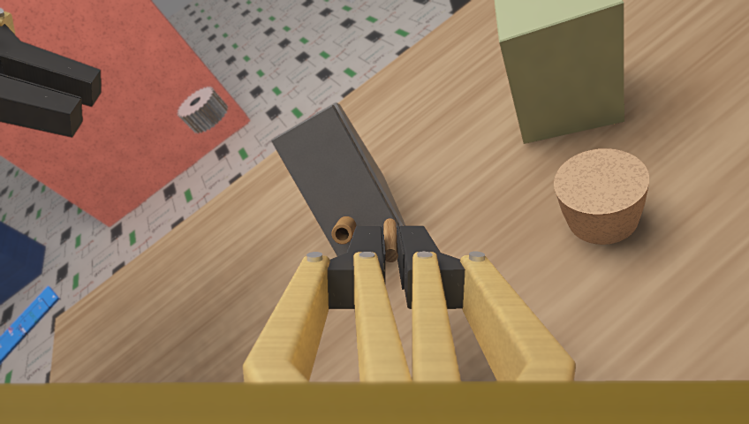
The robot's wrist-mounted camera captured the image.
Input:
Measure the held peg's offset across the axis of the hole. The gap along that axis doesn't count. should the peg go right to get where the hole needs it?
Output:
no

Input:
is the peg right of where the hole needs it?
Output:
yes

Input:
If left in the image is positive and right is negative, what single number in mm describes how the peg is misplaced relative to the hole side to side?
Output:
-22.3 mm

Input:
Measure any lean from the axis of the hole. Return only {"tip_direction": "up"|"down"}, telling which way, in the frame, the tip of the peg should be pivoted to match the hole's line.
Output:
{"tip_direction": "down"}

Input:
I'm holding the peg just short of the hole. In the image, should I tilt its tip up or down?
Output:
Down

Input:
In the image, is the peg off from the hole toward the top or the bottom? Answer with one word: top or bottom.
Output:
top

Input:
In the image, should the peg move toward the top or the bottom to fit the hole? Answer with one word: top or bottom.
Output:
bottom

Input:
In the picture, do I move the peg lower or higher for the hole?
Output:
Move it lower in the picture.
